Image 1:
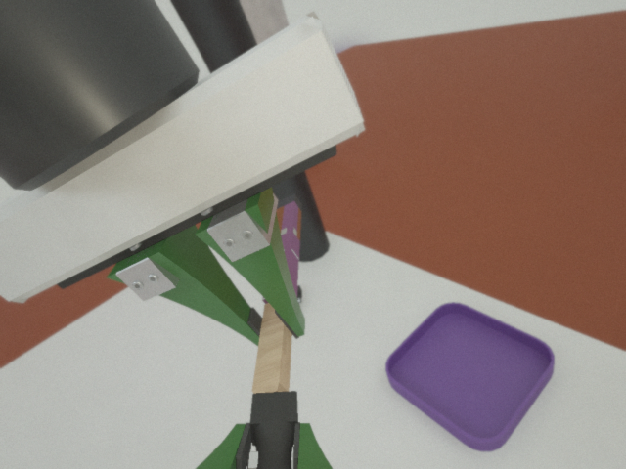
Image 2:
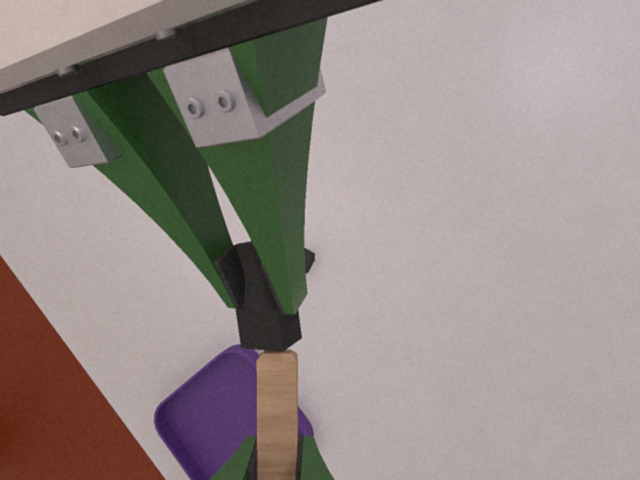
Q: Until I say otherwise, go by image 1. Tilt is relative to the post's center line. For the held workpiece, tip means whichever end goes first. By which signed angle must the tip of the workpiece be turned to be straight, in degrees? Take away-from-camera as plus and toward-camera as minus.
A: -8°
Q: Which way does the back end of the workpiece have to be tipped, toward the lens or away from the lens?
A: Away from the lens
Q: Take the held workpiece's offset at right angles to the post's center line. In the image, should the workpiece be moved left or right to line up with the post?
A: Left
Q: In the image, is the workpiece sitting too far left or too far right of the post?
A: Right
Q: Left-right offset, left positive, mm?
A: -2.5 mm
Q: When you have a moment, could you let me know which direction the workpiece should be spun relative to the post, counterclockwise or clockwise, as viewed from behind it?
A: Counterclockwise
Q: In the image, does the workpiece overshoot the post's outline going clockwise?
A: Yes.
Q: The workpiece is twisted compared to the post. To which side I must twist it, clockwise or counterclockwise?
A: Counterclockwise
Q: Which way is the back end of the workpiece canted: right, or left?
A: It's canted right.
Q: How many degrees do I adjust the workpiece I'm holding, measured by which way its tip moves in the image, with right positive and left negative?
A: 3°
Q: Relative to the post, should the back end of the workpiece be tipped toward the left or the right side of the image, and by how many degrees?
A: Toward the left side, 3 degrees
